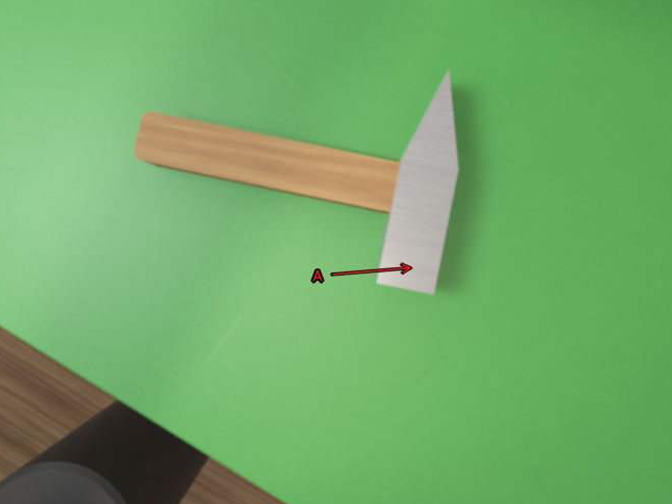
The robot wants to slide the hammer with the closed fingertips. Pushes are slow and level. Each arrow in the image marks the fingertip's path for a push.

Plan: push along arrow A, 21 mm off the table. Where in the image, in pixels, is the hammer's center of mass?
(407, 198)

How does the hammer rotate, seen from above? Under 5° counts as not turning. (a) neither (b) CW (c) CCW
c
